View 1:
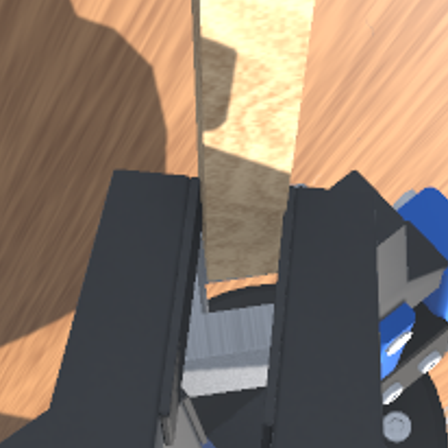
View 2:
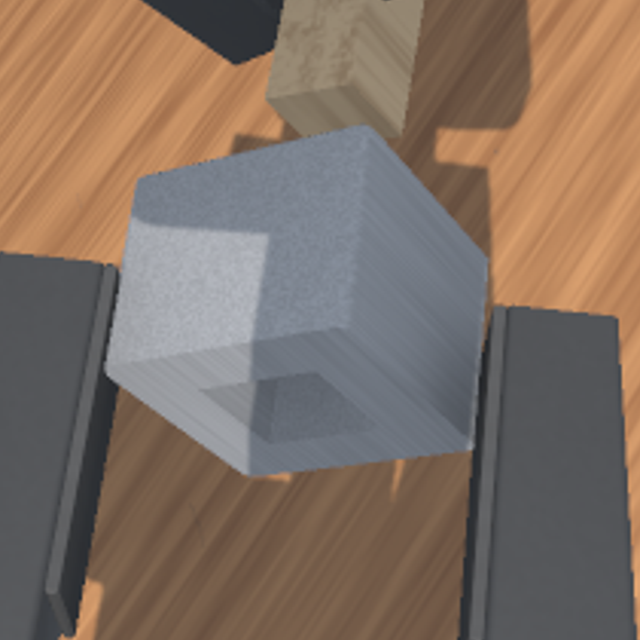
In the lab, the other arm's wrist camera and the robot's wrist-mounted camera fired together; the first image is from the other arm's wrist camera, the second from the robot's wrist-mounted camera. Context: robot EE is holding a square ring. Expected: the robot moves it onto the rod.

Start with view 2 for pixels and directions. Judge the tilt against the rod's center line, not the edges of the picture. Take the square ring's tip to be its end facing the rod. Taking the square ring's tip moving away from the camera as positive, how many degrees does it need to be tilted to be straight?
-4.6°
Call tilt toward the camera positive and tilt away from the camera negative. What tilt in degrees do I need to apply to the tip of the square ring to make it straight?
+4.6°
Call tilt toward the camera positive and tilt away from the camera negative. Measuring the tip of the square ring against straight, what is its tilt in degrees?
-4.6°
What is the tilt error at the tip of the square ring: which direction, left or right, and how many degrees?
Left, 2.7°
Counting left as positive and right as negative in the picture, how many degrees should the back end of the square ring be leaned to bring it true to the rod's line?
2.7°
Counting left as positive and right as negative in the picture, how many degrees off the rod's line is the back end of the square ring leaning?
-2.7°
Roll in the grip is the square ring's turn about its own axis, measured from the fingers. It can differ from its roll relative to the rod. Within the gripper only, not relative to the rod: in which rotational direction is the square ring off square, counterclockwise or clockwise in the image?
Counterclockwise
